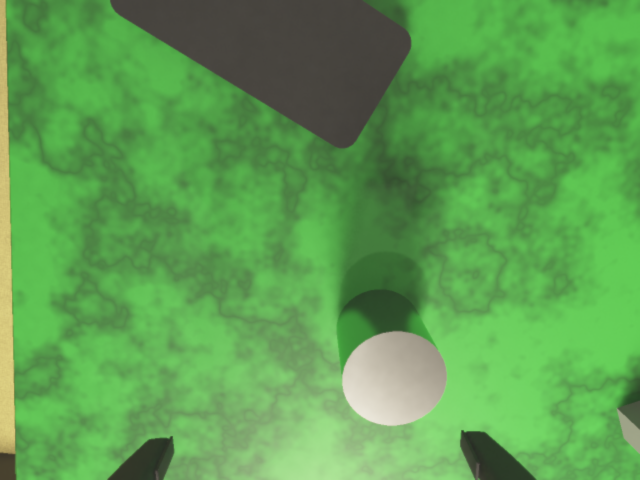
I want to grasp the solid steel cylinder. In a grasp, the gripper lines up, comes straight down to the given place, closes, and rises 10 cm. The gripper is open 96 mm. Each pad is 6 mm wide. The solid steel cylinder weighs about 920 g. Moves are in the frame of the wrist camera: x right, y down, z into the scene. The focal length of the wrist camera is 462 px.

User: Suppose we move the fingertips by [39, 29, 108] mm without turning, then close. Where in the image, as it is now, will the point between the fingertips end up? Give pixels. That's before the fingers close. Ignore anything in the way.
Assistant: [386, 409]

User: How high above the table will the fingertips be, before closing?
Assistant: 28 mm

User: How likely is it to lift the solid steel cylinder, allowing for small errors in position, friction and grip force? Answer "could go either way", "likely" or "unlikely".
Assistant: unlikely

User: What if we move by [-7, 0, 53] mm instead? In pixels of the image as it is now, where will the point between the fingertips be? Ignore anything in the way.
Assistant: [301, 389]

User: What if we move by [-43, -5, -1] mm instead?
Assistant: [190, 427]

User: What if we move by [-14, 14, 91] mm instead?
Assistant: [292, 392]
